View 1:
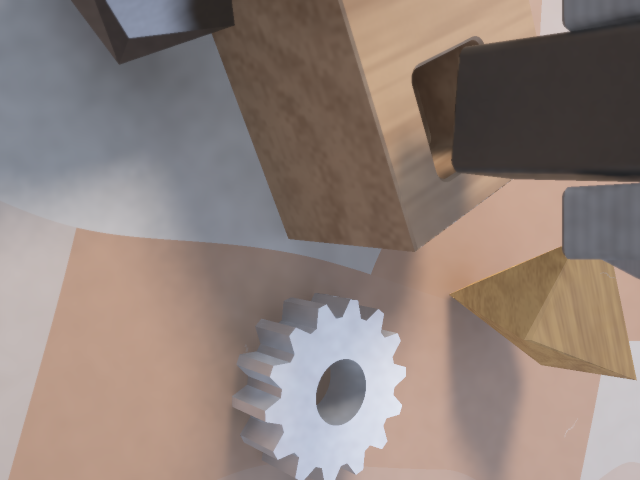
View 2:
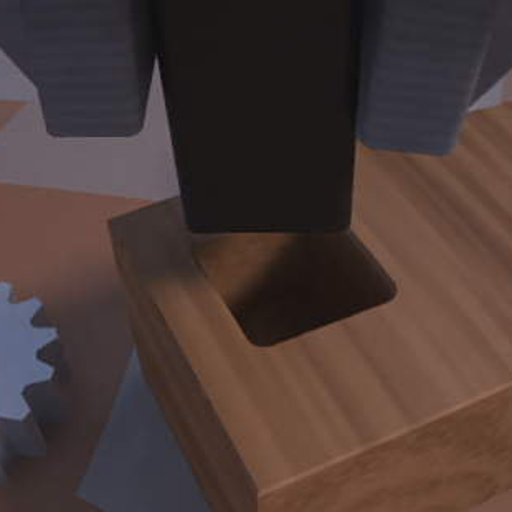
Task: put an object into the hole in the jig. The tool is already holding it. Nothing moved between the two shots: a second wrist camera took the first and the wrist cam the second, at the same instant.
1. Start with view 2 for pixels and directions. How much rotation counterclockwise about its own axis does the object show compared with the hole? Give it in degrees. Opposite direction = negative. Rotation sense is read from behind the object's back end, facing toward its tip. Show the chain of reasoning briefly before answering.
Across its tip, its midline runs from (198, 184) to (340, 183)
Matched to the hole, that would run from (204, 206) to (330, 162)
So it's rolled about 28° clockwise
Final answer: -28
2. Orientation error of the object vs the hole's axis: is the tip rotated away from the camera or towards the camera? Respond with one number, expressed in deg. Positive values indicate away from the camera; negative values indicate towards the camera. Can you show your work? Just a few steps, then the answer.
Tip at (269, 183)
20 mm back along its center line: (260, 26)
If it were straight, that would be at (265, 22)
The difference has a component of 3.8 px towards the camera
At about 4.84 px/mm, that's 3.8 / 4.84 = 0.8 mm
Its back end leans asin(0.8 / 20) = 2° that way, so its tip points away from the camera
Final answer: 2
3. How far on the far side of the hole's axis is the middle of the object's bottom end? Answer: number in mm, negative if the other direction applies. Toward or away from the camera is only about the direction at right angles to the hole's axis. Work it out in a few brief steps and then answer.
View 2: tip at (269, 183), hole at (291, 267)
View 1: tip at (487, 116), hole at (461, 108)
Let g be the gap along the axis, d the offset away from view 2's camera, and s the offset to the right in view 2
s ≈ -2.5 mm
In view 2 it looks 9.3 mm out along the axis: 0.7 g + 0.72 d + 0.01 s = 9.3
In view 1 it looks 3.6 mm out along the axis: 0.78 g - 0.61 d + 0.12 s = 3.6
Solving: g = 8.6 mm, d = 4.6 mm
Final answer: 4.6
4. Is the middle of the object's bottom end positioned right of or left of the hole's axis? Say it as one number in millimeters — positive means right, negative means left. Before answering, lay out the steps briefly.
Tip at (269, 183), hole at (291, 267)
Gap along the axis ≈ 8.6 mm
Pushed straight in, it lands at (269, 238)
Its miss has a component of 21.6 px left
Scale that way ≈ 8.7 px/mm
Offset = 21.6 / 8.7 = 2.5 mm
Final answer: -2.5
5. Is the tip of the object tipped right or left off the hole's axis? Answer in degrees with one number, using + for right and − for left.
1
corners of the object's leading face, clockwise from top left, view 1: (459, 51), (521, 71), (513, 174), (450, 166)
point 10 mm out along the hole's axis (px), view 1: (515, 102)
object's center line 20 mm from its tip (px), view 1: (625, 109)
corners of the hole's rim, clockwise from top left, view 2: (188, 243), (321, 199), (399, 294), (254, 348)
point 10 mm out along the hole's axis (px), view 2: (292, 200)
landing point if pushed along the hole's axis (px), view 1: (441, 120)
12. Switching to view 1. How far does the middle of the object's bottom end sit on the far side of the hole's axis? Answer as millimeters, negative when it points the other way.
-5.0
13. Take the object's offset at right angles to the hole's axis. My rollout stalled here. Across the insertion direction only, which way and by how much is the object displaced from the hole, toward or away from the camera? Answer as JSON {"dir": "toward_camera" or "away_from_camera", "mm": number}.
{"dir": "toward_camera", "mm": 5.0}
